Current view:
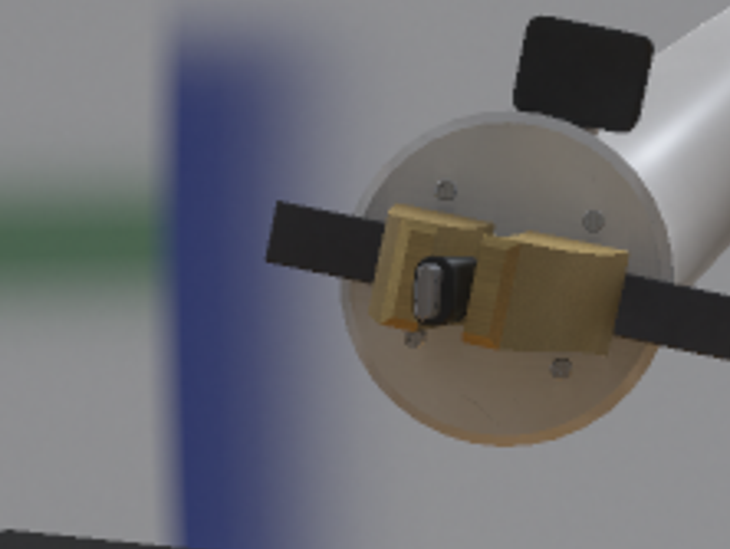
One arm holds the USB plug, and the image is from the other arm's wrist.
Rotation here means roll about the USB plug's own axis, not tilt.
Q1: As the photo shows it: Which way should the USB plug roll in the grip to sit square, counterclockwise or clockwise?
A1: Clockwise
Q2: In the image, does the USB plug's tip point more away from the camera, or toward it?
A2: Toward
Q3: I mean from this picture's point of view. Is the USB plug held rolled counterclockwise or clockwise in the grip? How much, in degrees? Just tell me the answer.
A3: Counterclockwise, 8°
